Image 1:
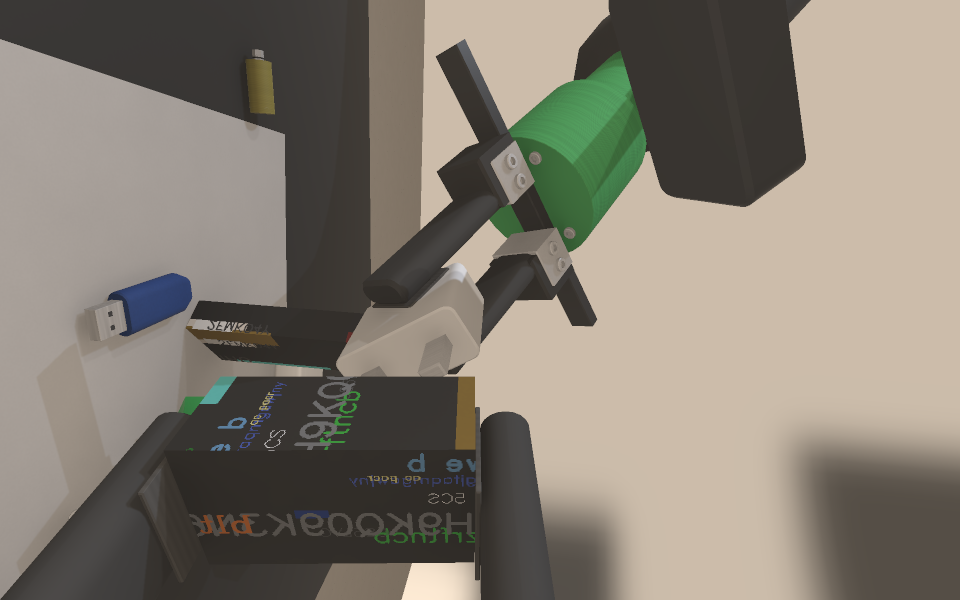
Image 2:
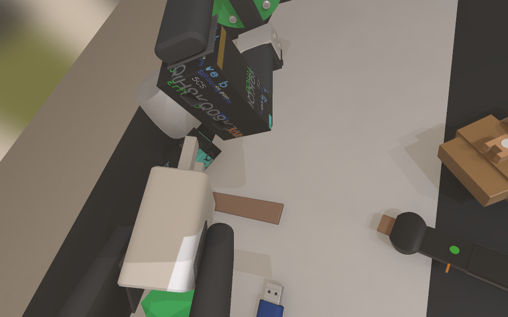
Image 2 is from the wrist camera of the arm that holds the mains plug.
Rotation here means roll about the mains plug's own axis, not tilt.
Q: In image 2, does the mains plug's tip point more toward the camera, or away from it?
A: away

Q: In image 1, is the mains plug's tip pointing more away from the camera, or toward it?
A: toward
